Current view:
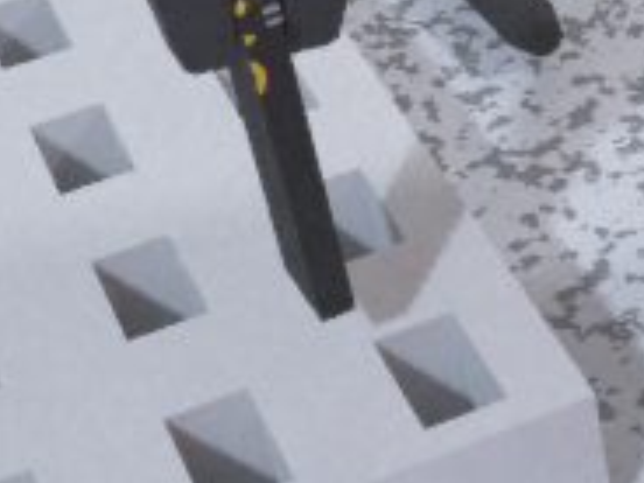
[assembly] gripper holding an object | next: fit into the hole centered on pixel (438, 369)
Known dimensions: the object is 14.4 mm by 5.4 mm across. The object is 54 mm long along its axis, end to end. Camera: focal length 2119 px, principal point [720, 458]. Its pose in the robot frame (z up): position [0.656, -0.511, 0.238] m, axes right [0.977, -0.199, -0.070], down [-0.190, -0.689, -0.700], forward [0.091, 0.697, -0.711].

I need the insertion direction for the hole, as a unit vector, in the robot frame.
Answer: [0.00, 0.00, -1.00]
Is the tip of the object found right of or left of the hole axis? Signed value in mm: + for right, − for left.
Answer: -14
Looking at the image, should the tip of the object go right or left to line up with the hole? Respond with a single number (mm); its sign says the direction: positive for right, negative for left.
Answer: 14
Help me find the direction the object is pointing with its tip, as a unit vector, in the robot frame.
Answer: [0.00, 0.00, -1.00]
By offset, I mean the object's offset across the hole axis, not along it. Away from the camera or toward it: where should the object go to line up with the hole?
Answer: Toward it
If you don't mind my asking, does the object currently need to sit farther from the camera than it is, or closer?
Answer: closer
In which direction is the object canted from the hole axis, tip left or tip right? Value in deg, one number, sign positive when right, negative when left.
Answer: 0
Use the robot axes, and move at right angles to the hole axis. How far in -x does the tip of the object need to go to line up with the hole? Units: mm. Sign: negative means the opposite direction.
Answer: -14
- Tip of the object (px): [321, 292]
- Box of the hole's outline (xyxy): [371, 311, 507, 430]
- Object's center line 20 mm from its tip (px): [291, 183]
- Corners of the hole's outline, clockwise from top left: [371, 341], [452, 311], [507, 397], [424, 430]
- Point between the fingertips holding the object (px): [254, 50]
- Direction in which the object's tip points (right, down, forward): [0.07, 0.70, 0.71]
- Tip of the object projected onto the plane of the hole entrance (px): [337, 353]
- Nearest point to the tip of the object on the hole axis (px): [424, 307]
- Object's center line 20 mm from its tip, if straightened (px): [291, 183]
